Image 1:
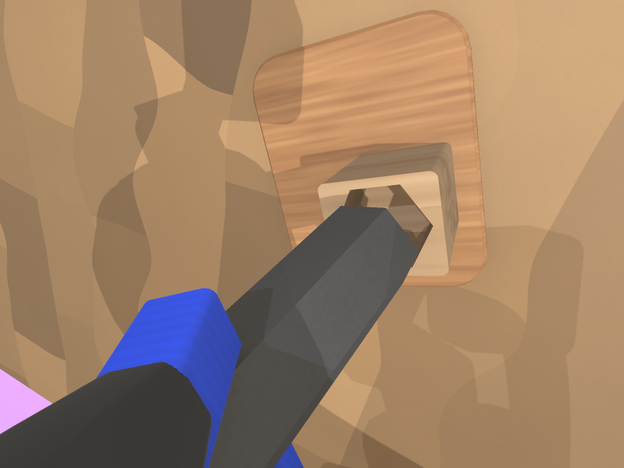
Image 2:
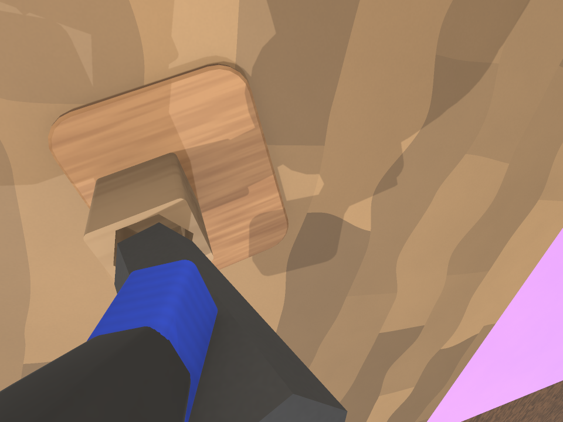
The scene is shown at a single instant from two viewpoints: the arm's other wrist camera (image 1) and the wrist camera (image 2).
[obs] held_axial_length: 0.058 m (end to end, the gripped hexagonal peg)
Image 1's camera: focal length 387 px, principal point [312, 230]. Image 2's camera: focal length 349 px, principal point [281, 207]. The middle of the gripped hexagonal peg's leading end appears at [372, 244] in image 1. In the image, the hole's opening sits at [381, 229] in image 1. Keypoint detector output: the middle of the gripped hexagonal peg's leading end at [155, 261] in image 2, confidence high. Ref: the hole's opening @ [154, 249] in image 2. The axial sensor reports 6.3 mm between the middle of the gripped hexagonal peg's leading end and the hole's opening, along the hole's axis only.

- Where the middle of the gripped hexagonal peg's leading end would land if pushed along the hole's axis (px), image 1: [379, 232]
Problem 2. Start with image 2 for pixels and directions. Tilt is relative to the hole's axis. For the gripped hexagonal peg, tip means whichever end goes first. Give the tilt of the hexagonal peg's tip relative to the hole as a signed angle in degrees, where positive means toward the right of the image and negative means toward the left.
-10.7°
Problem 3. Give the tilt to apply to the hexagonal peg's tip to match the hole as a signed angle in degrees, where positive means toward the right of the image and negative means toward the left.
+10.7°
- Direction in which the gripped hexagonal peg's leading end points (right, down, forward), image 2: [-0.52, -0.26, 0.82]
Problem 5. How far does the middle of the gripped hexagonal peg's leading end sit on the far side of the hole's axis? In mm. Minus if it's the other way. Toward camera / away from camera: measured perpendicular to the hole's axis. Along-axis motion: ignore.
-1
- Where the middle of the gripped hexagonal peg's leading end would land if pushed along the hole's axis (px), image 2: [154, 246]
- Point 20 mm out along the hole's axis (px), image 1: [352, 273]
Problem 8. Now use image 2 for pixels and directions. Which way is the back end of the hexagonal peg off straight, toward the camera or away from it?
Toward the camera, by 14.5°.
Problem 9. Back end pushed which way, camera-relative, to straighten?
Away from the camera.
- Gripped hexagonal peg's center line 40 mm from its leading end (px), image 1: [228, 409]
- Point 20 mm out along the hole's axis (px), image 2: [157, 306]
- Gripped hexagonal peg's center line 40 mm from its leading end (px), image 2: [215, 367]
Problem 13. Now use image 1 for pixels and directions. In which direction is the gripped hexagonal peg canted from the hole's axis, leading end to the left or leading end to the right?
Right
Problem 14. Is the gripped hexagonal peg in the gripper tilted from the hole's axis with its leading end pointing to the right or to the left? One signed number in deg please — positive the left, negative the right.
-12.7
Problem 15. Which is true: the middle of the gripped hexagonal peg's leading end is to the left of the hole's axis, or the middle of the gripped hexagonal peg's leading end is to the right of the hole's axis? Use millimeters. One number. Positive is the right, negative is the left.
0
